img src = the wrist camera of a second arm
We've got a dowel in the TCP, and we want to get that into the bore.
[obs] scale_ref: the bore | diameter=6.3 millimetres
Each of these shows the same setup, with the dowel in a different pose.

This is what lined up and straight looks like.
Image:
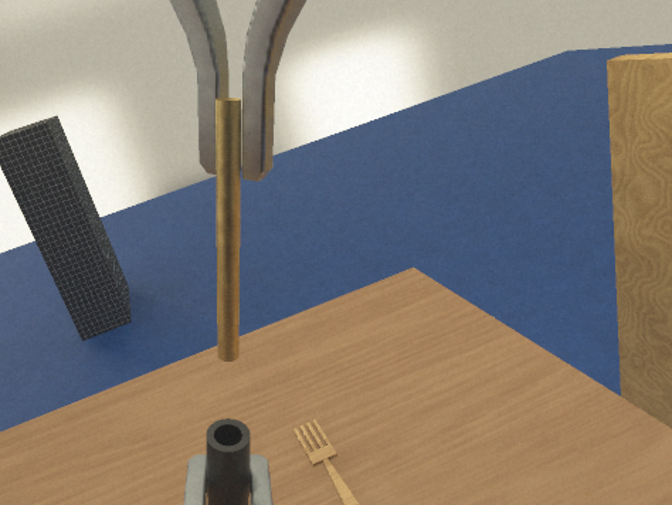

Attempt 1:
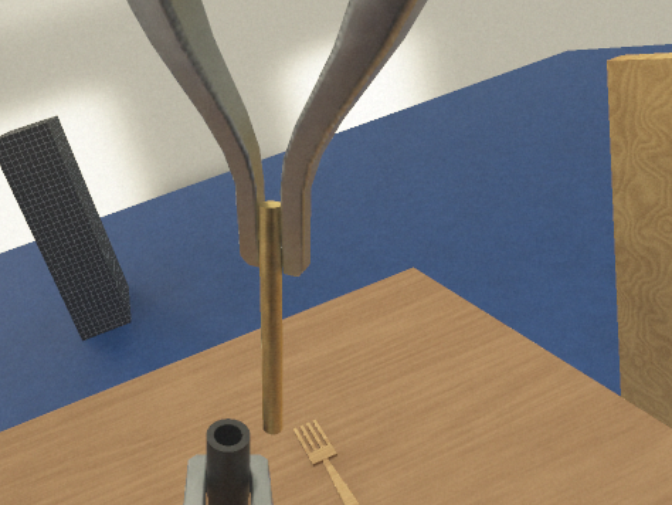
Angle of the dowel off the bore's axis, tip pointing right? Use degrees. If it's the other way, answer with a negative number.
2

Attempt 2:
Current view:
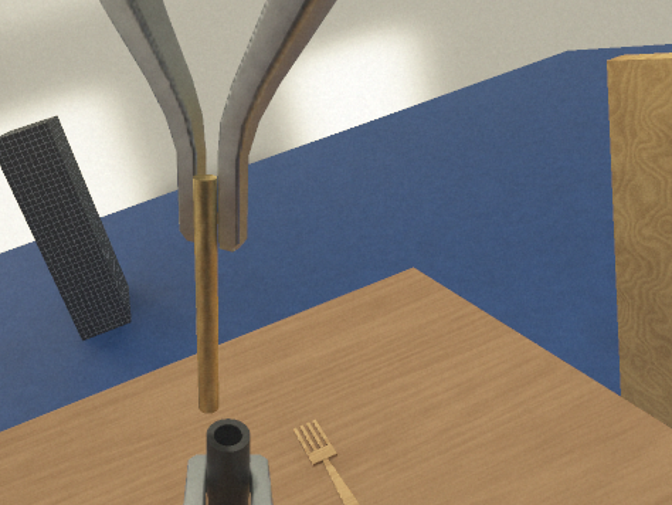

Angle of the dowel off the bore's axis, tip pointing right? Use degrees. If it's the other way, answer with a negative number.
0

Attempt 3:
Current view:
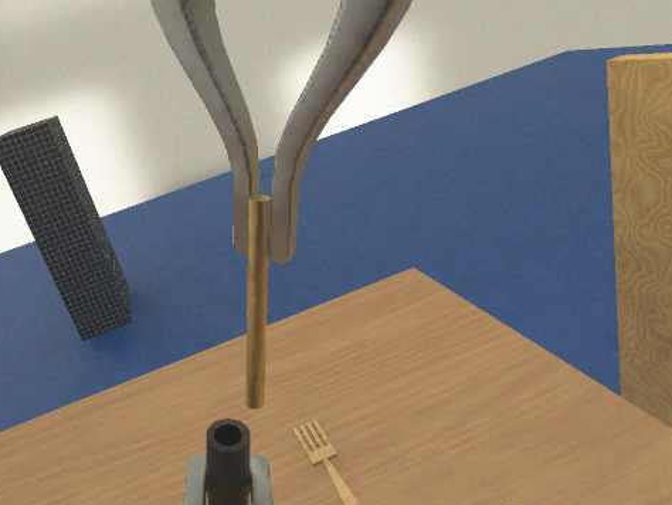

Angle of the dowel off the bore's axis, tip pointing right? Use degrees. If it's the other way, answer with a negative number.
0

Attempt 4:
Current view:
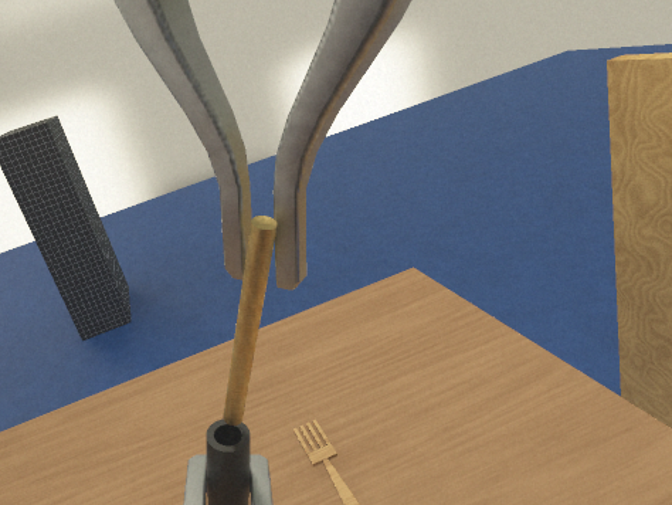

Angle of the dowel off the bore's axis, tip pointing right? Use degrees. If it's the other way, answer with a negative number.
-6
